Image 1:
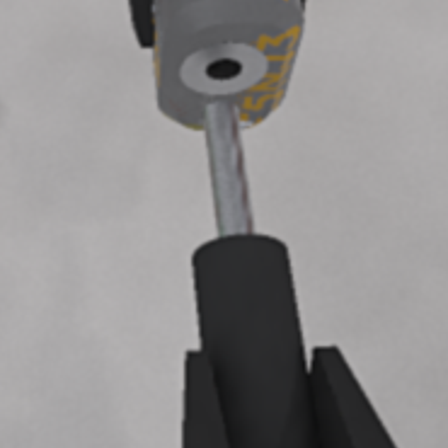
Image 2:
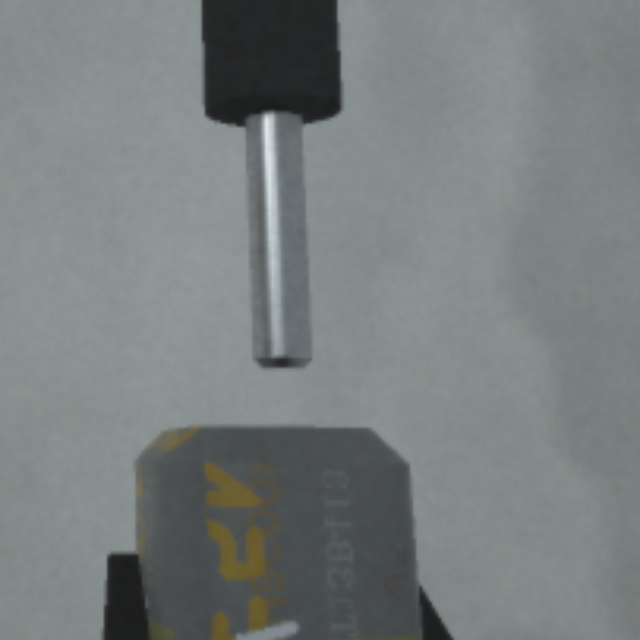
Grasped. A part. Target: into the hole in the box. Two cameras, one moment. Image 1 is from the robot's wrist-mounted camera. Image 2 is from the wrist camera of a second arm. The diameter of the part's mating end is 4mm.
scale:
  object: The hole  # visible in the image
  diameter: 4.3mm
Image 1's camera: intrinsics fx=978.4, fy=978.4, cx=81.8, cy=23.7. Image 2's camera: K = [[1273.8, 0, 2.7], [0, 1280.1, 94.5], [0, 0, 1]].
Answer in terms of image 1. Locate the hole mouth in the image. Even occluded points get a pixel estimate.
(223, 69)
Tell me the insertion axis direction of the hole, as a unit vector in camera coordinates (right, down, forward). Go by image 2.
[-0.01, 0.96, -0.27]
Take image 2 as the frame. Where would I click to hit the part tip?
(283, 368)
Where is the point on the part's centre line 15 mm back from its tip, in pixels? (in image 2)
(274, 152)
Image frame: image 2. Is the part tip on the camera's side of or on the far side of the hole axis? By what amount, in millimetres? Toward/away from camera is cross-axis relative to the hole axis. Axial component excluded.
far side, 1.8 mm
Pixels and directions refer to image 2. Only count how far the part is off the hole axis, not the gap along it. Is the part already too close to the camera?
No
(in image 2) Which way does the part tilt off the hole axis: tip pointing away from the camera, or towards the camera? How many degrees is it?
0°
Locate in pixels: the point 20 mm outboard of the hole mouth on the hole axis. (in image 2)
(265, 133)
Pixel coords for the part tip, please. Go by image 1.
(219, 107)
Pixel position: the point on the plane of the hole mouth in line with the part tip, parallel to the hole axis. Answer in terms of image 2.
(286, 430)
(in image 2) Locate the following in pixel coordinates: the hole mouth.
(278, 429)
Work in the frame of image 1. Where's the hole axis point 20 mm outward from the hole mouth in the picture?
(247, 229)
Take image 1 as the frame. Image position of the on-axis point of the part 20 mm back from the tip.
(242, 274)
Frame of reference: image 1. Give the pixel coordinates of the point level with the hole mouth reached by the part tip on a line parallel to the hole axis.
(215, 77)
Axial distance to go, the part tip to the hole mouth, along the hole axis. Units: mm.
4.0 mm
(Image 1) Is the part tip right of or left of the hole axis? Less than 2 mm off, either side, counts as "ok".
ok
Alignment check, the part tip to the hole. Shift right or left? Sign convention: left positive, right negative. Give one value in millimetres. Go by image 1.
-1.1
